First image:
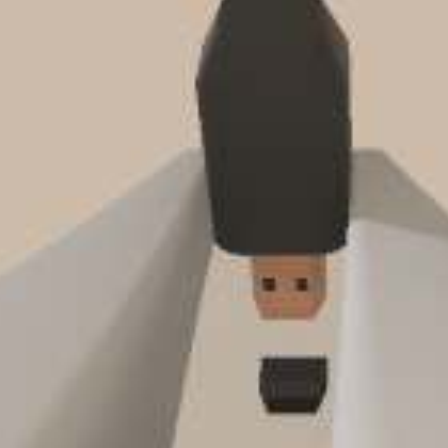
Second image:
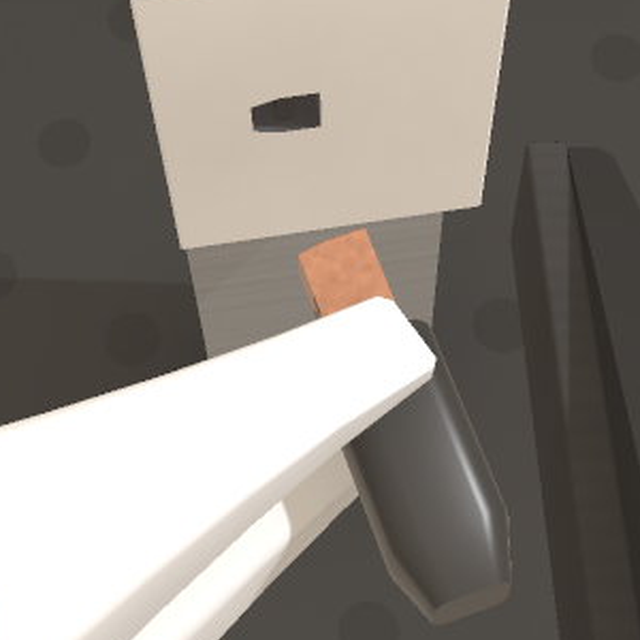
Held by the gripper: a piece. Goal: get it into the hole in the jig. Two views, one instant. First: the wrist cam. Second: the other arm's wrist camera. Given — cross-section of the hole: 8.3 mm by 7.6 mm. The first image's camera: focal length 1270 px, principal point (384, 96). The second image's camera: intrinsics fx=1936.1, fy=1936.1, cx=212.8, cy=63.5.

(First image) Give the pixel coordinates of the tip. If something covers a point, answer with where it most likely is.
(290, 296)
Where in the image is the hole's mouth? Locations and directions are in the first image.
(293, 385)
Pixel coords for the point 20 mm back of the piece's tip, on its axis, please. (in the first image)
(280, 161)
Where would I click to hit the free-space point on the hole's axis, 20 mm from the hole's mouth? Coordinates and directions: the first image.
(283, 297)
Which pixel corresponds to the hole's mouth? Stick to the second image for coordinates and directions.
(286, 114)
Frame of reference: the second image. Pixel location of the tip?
(331, 252)
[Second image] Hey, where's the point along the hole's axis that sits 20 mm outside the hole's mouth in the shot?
(314, 285)
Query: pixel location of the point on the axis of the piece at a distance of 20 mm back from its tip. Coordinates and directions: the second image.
(400, 426)
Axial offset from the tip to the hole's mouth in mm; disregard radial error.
16.5 mm
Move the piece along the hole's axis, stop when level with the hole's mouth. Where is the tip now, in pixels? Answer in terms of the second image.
(307, 113)
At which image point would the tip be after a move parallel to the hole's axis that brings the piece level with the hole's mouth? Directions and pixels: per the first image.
(297, 368)
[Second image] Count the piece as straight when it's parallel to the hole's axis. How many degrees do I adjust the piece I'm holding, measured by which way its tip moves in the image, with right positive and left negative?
11.2°
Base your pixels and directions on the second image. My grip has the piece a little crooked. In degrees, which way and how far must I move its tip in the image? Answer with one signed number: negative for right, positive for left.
-11.2°
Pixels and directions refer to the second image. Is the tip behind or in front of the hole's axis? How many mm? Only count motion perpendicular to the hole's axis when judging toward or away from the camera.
0.6 mm behind
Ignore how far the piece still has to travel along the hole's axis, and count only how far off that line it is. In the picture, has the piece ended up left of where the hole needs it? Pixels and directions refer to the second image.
No
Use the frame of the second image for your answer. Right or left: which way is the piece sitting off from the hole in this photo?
right
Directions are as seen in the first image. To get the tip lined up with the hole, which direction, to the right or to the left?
left
